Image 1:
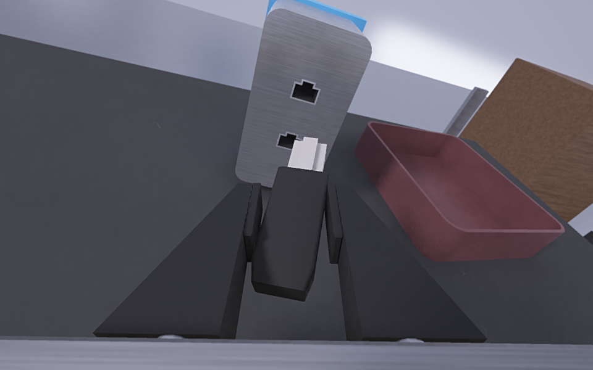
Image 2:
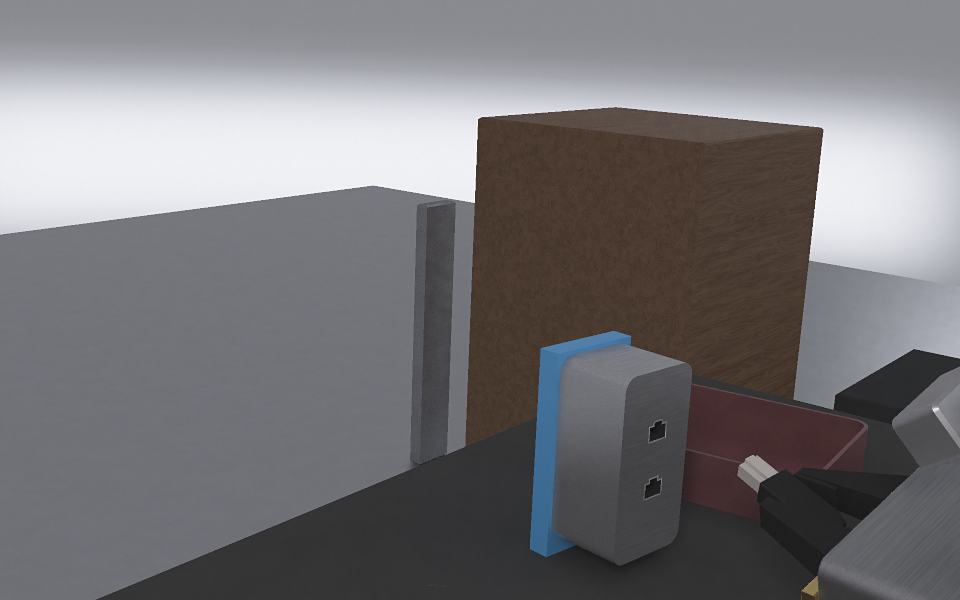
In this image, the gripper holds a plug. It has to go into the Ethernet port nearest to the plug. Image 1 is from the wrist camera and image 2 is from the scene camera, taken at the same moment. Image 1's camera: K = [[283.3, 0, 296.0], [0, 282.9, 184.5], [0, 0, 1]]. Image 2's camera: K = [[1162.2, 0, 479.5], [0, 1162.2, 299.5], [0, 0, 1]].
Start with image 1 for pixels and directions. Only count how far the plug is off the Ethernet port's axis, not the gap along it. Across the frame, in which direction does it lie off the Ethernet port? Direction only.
right
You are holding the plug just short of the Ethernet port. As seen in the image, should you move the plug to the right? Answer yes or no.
No
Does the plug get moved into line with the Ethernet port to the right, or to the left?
left
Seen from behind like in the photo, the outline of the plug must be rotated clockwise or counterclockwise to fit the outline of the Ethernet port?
clockwise
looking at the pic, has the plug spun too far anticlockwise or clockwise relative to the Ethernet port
anticlockwise
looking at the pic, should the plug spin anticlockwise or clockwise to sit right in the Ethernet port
clockwise
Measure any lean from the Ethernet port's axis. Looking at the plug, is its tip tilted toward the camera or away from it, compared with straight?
toward
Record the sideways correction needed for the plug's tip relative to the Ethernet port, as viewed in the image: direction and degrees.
Left, 11°
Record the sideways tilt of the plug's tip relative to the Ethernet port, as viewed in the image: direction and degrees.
Right, 11°
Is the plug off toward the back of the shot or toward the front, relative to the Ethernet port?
Toward the back
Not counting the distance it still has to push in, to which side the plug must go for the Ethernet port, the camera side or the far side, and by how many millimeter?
To the camera side, 1.1 mm.
